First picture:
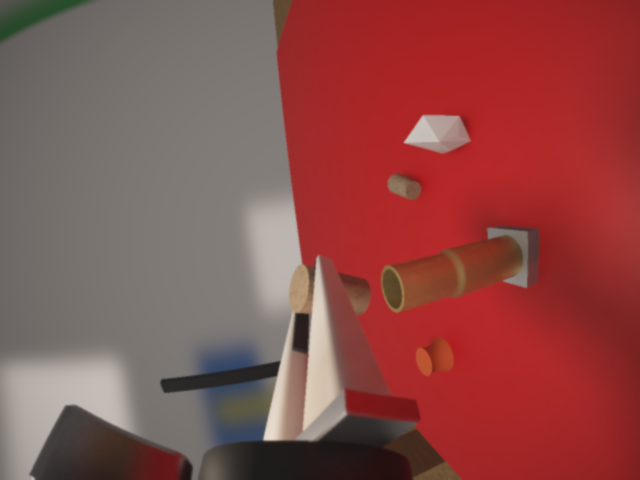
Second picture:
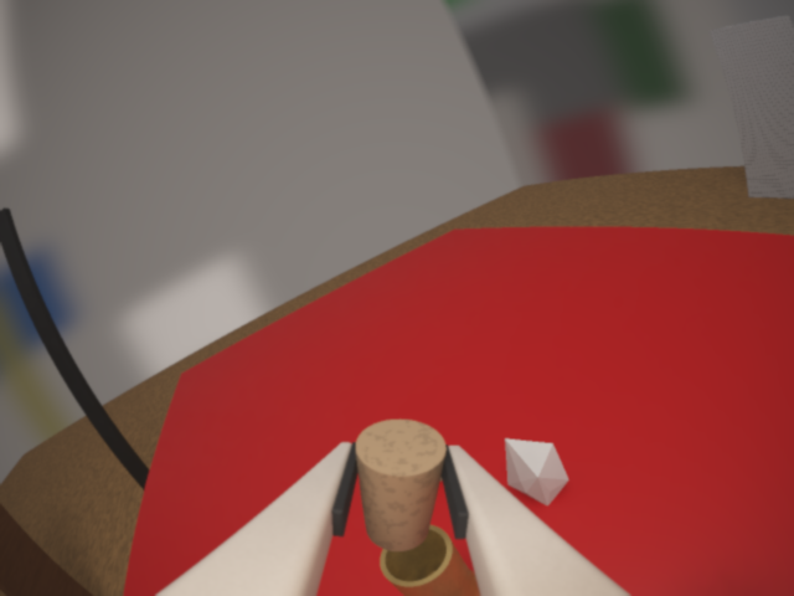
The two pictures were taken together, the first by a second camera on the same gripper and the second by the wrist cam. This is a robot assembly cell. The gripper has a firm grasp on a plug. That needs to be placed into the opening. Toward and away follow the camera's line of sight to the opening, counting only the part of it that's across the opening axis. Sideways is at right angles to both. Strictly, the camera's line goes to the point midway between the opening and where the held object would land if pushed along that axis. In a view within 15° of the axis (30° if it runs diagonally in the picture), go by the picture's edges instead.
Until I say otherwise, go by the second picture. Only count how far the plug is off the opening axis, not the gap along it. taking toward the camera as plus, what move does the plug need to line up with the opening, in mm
-1.4 mm

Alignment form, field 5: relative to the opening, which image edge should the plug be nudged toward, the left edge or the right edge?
Left edge

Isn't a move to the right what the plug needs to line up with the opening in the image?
No

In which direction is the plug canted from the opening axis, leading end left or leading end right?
Left
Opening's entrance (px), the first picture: (391, 289)
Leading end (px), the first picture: (359, 296)
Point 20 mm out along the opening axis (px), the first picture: (359, 296)
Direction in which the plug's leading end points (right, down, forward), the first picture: [0.89, 0.20, 0.42]
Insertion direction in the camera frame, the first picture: [0.96, -0.16, 0.24]
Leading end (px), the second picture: (397, 526)
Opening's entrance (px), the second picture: (415, 554)
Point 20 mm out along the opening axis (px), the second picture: (394, 526)
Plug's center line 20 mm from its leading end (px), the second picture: (399, 486)
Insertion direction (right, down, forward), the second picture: [0.37, 0.88, 0.30]
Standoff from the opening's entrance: 20.6 mm
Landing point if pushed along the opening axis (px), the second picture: (418, 555)
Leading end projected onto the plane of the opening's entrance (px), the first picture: (393, 288)

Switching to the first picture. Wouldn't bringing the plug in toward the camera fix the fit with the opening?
No

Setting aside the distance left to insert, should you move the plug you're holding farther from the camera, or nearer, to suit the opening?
Farther
